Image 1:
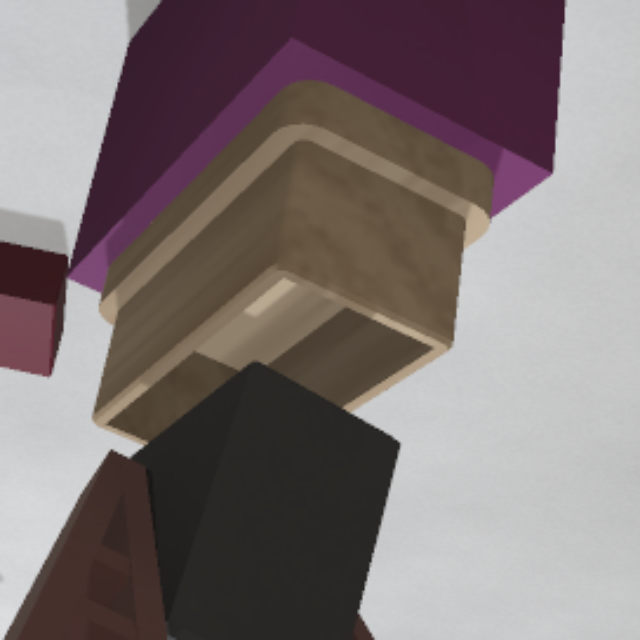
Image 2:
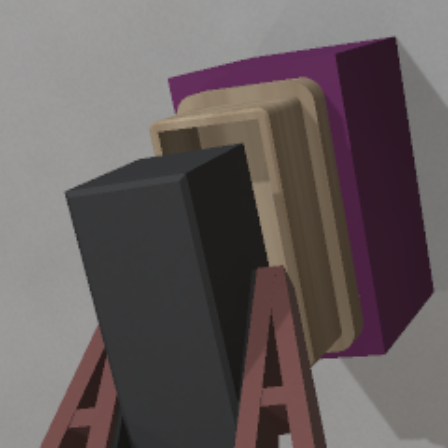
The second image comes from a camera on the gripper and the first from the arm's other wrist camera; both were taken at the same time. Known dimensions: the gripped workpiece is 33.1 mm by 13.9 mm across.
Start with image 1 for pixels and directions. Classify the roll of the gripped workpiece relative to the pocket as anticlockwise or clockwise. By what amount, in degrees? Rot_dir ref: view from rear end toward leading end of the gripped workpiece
anticlockwise, 1 degree

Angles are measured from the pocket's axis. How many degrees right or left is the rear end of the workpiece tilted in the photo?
6° left.

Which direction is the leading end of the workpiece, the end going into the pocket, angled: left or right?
right

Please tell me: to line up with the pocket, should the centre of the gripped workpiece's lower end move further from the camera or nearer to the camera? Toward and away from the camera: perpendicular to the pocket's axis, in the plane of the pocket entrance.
further

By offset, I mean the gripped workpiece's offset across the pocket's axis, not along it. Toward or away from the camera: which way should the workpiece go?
Away from the camera

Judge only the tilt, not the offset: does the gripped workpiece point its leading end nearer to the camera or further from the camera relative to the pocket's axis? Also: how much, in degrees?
further, 3 degrees

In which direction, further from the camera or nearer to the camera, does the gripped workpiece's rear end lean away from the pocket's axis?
nearer
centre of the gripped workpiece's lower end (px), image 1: (228, 465)
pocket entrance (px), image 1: (255, 389)
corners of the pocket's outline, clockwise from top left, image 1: (105, 424), (283, 277), (435, 348), (233, 477)
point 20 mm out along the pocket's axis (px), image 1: (219, 591)
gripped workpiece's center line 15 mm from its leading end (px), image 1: (179, 618)
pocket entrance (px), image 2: (232, 248)
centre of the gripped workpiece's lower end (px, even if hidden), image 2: (220, 275)
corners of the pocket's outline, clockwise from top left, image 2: (157, 131), (258, 118), (304, 360), (208, 366)
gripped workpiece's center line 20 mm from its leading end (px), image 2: (169, 321)
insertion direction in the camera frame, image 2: [0.24, -0.32, 0.91]
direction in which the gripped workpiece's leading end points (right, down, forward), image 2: [0.13, -0.31, 0.94]
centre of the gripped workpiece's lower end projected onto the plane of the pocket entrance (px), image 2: (247, 257)
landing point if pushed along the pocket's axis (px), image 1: (245, 375)
